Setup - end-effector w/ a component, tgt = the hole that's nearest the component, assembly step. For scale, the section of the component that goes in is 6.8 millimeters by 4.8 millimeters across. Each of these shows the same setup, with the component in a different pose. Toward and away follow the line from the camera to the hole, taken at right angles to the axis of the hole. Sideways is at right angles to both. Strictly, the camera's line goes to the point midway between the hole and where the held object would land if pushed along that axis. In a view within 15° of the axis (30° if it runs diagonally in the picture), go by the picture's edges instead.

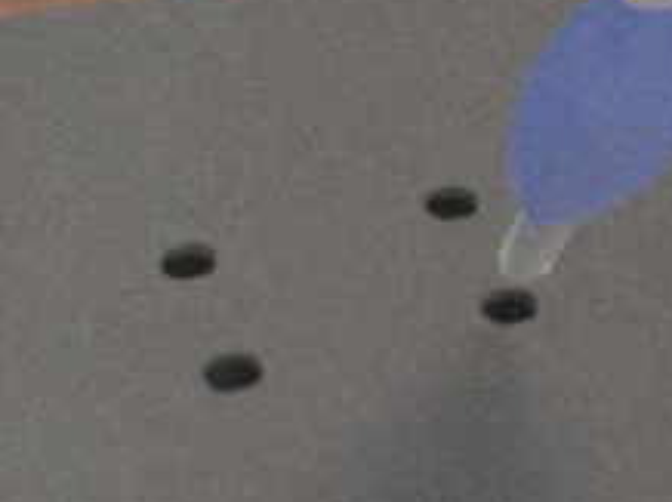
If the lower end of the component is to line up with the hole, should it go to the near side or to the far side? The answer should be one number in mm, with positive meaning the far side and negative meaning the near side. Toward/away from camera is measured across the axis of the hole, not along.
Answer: +1.6
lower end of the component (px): (522, 264)

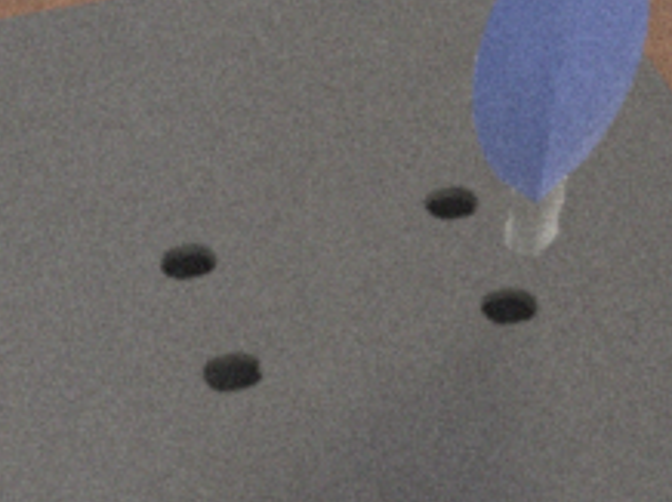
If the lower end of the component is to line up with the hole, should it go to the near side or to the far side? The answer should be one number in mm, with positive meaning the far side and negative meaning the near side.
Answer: -1.4
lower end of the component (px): (530, 236)

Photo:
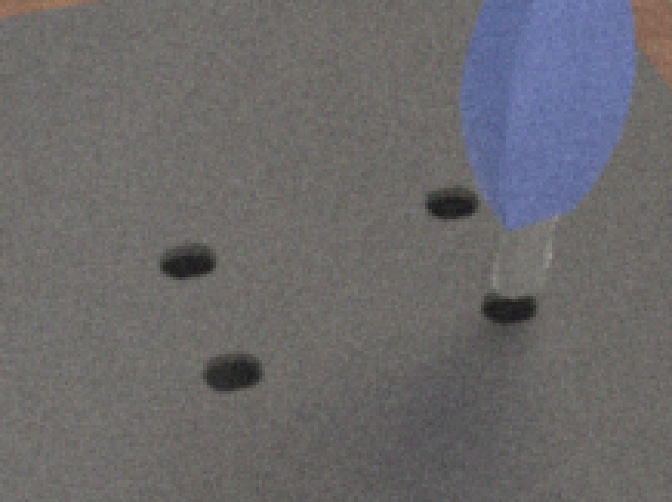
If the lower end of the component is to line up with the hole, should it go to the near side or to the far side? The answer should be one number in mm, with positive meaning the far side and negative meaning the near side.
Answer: -0.2
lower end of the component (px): (519, 282)

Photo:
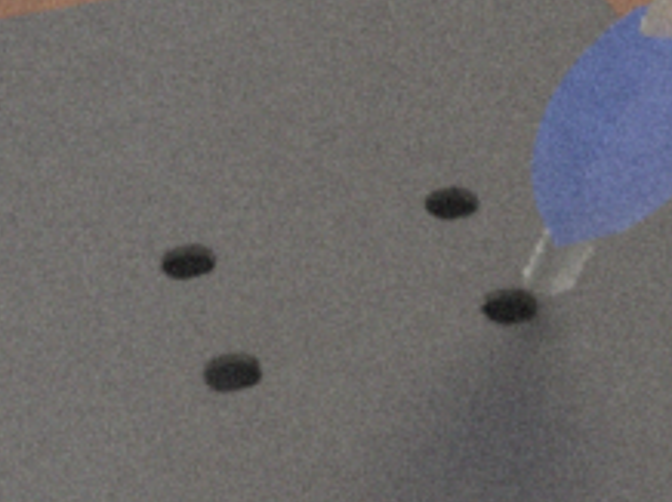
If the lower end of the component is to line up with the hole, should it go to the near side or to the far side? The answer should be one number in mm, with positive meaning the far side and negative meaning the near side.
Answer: -2.9
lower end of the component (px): (548, 278)

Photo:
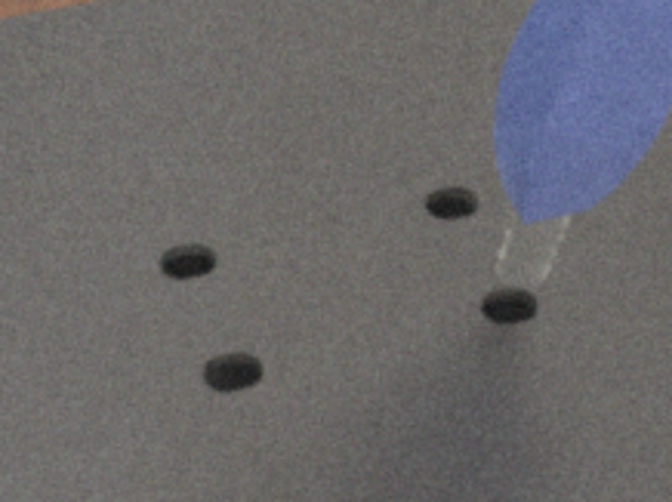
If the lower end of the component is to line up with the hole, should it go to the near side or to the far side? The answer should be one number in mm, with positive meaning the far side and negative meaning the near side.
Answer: 0.0
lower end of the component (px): (521, 272)

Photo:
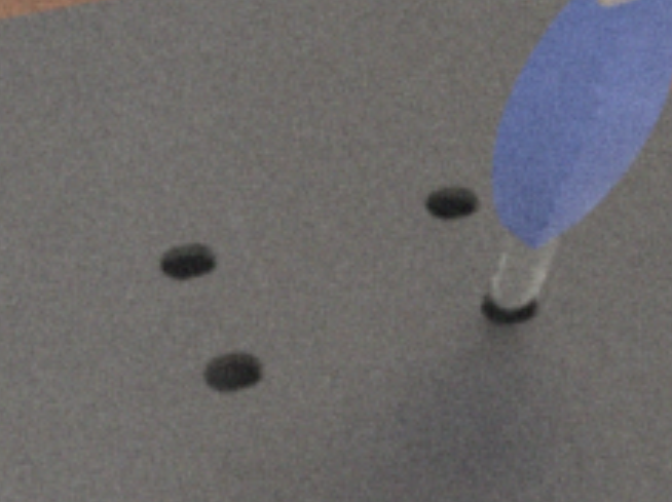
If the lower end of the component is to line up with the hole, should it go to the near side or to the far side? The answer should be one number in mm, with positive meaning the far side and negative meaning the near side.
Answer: +0.4
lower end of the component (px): (513, 292)

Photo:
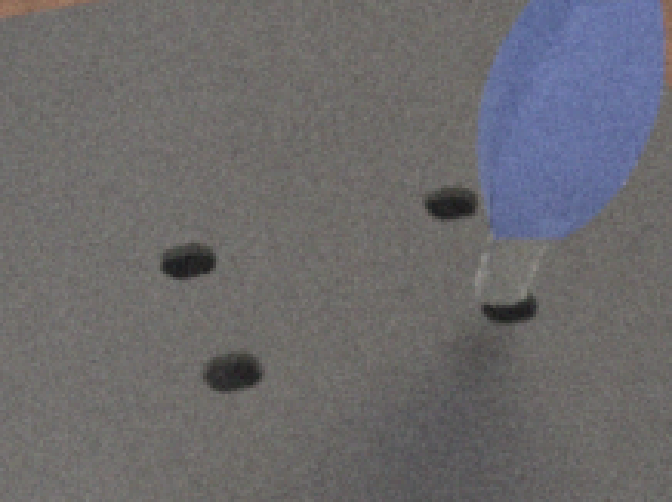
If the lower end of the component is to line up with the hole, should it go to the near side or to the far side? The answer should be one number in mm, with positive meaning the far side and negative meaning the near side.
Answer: +2.9
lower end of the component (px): (499, 290)
